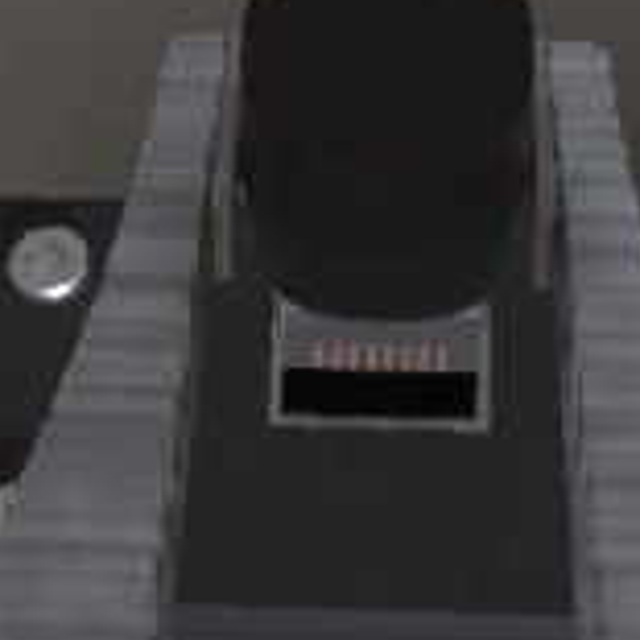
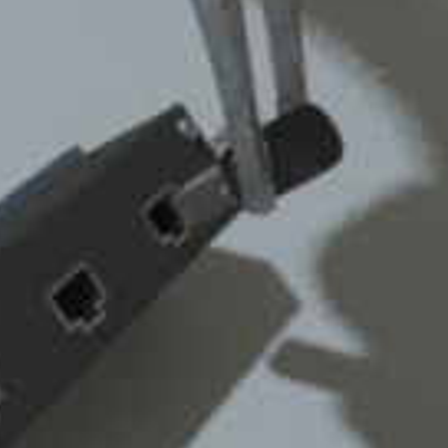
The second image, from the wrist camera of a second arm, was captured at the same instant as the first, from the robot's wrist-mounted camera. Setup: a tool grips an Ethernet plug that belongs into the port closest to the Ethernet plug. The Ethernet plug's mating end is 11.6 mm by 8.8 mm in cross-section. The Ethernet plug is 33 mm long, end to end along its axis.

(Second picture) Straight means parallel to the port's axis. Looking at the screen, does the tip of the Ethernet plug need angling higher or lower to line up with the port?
Higher
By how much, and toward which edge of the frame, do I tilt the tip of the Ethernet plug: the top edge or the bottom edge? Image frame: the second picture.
2° toward the top edge
